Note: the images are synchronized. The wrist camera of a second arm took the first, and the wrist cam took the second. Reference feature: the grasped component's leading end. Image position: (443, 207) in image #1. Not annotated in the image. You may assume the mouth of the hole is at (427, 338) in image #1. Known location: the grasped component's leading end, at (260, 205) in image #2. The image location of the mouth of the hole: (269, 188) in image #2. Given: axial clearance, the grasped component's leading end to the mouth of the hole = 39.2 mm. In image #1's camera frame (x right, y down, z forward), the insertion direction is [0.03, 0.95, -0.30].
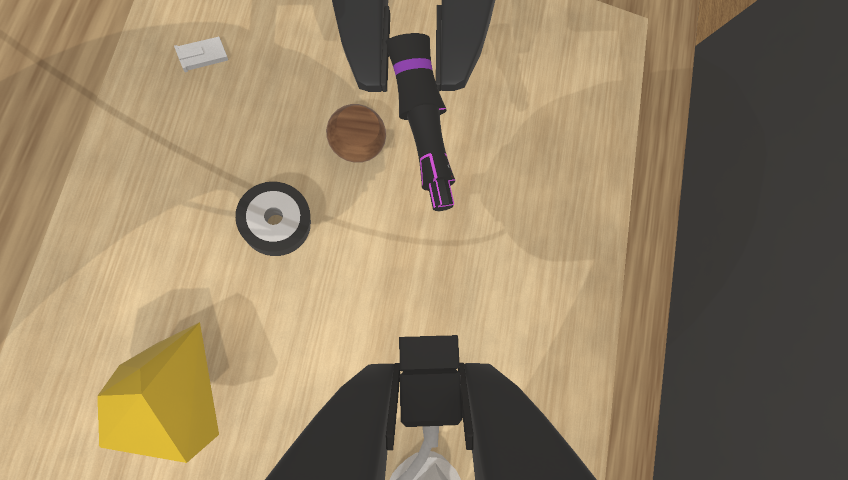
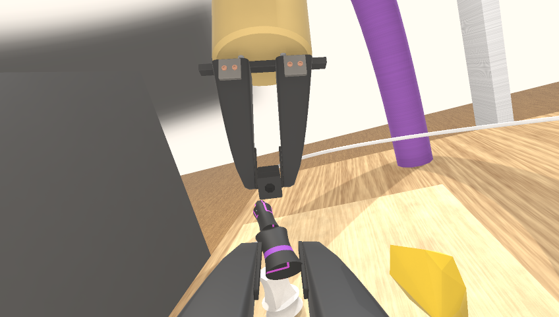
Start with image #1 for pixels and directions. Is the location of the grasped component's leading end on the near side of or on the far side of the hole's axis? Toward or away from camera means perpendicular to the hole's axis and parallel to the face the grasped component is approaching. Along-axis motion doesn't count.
near side
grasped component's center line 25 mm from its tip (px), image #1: (428, 136)
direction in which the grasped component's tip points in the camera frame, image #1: [0.19, 0.95, -0.26]
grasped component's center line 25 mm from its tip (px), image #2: (268, 225)
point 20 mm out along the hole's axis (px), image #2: (270, 200)
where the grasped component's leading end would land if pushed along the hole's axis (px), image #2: (260, 178)
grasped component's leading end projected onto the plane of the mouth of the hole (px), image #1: (450, 335)
